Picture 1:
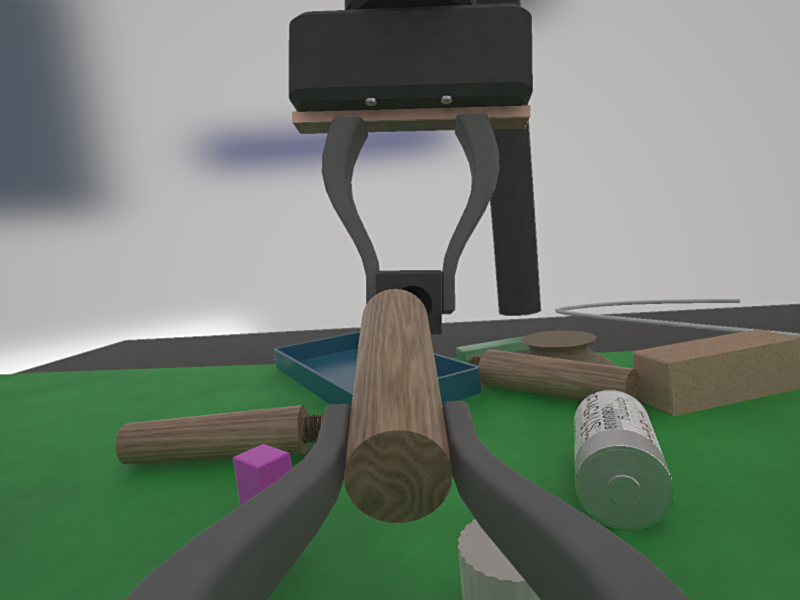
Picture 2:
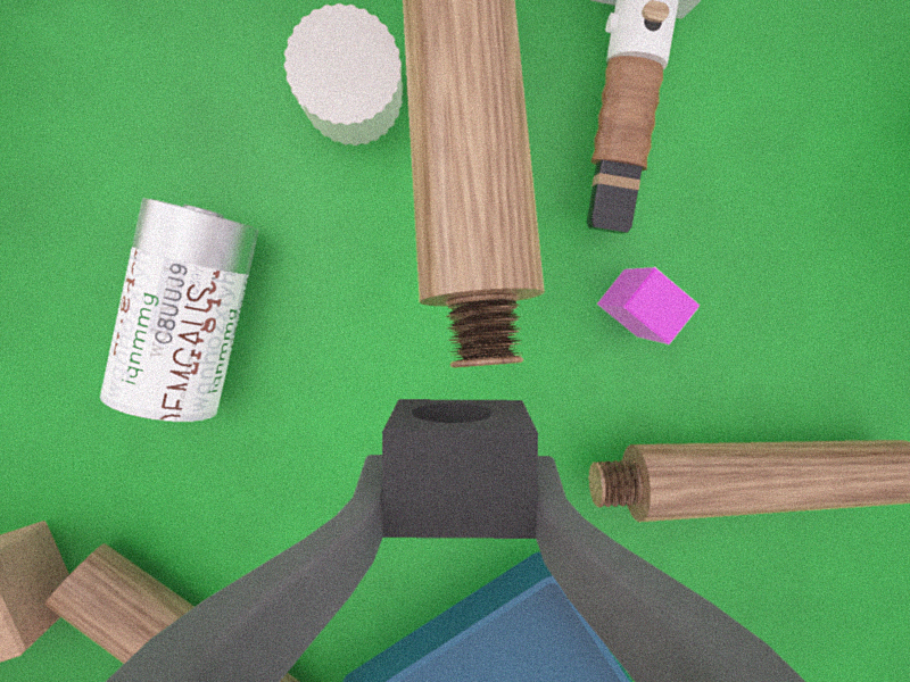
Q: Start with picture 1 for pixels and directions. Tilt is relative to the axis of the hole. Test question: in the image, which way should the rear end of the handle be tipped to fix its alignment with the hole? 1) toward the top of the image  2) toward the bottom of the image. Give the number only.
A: 1
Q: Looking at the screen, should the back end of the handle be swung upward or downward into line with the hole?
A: upward
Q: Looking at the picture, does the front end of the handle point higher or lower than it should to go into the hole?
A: higher
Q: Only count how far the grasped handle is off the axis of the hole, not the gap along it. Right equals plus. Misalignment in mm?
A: -7 mm
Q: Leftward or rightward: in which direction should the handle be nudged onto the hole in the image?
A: Rightward
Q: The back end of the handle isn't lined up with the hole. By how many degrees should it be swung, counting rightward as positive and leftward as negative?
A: -5°
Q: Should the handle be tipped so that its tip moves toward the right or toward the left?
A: Its tip should move toward the right.
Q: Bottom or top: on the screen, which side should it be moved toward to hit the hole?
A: top
